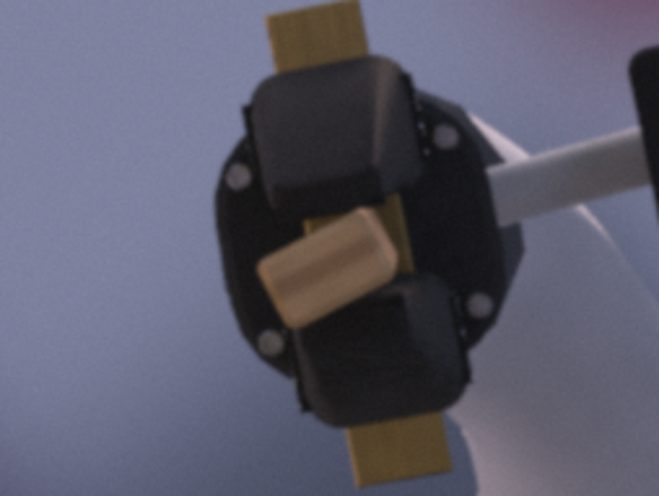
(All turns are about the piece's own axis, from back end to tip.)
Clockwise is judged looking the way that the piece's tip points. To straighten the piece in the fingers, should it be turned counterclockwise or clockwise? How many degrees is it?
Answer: 17 degrees counterclockwise
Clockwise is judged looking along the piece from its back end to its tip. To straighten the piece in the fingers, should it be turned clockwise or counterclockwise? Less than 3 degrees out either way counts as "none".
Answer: counterclockwise
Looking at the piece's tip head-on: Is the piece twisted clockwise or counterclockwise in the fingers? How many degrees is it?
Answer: 17 degrees counterclockwise
